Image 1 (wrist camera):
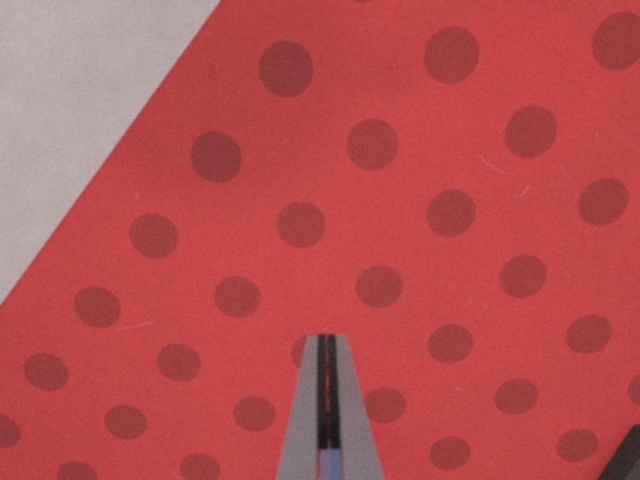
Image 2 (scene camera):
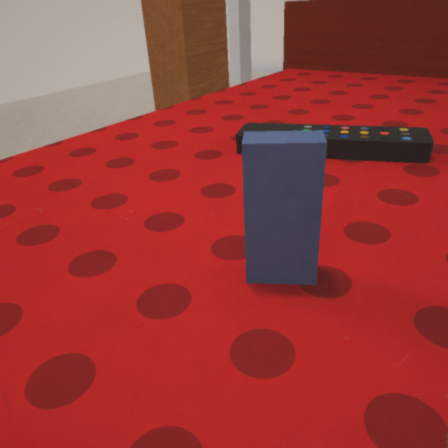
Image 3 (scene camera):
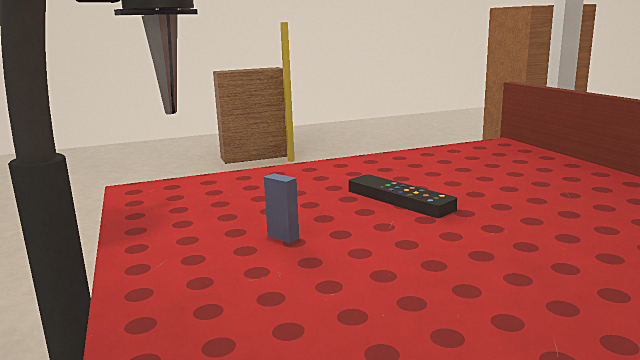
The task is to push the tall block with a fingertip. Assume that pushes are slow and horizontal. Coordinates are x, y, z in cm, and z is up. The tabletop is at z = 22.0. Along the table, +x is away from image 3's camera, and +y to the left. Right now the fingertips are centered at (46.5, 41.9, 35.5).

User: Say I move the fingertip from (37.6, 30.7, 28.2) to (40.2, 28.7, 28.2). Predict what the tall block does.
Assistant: It starts to tip over.

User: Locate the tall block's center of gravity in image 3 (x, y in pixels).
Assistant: (281, 207)
